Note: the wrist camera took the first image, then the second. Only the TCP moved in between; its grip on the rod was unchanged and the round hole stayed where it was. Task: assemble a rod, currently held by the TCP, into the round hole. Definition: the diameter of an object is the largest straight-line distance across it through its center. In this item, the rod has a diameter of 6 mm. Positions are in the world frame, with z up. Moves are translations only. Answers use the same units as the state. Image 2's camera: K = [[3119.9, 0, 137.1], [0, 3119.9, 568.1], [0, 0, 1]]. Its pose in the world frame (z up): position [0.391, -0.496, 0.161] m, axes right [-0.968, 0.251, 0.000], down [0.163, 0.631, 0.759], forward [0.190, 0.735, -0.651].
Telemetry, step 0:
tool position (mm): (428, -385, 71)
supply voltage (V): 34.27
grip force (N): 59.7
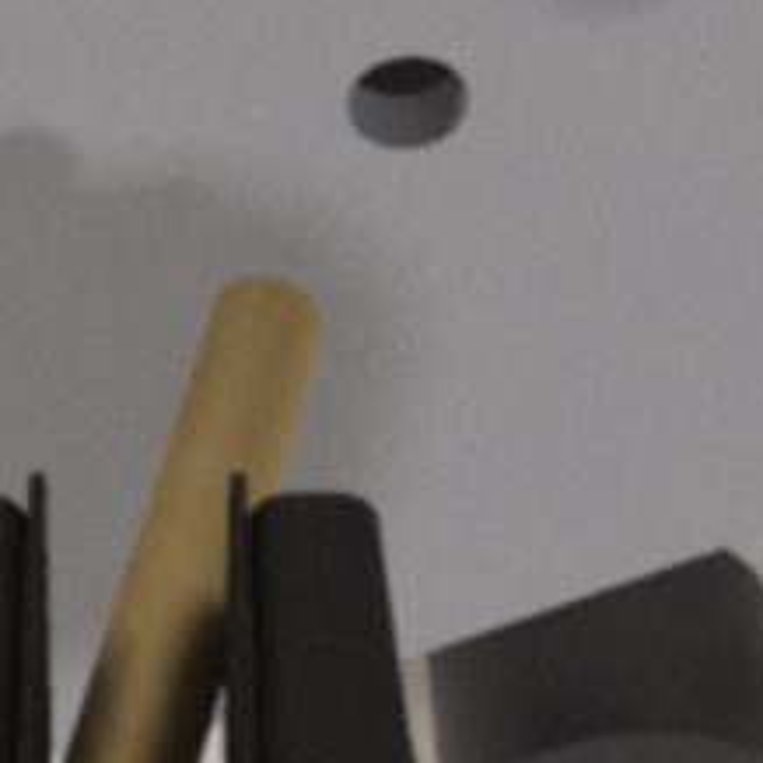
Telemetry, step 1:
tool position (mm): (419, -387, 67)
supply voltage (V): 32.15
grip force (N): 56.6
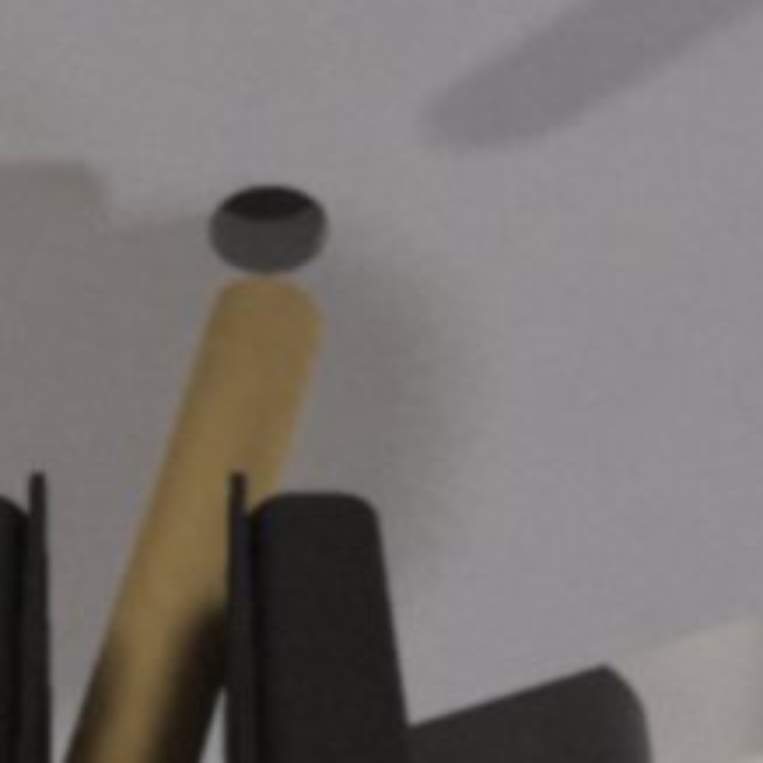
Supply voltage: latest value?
32.15 V

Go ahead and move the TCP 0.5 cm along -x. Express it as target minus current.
(-5, 0, 0)

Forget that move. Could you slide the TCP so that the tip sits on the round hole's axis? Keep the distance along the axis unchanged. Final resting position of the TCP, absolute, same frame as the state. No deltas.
(419, -387, 67)
